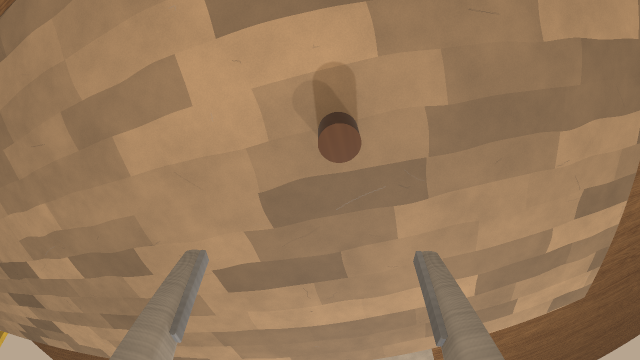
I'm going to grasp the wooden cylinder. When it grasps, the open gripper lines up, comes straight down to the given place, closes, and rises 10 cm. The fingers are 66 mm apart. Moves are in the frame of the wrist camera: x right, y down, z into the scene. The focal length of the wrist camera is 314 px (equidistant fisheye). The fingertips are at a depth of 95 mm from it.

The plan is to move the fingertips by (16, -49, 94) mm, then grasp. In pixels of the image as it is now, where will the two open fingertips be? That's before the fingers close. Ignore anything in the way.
(286, 139) and (393, 140)

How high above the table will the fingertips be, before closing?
11 mm

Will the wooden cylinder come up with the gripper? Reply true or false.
true

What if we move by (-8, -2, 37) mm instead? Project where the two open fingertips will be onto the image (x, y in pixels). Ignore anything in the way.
(220, 229) and (371, 230)

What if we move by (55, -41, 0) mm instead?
(381, 125) and (548, 134)

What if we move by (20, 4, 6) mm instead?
(271, 263) and (461, 258)

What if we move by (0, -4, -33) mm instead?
(158, 271) and (457, 274)

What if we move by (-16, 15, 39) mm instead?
(205, 263) and (350, 267)

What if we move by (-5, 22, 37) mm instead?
(228, 281) and (376, 283)

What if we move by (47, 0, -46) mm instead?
(383, 322) and (628, 276)
